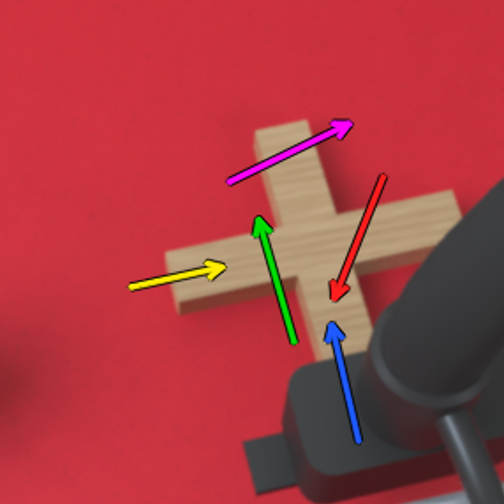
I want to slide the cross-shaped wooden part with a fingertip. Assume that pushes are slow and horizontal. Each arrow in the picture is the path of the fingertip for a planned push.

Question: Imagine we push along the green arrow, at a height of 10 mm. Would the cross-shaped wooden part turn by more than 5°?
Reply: Yes.
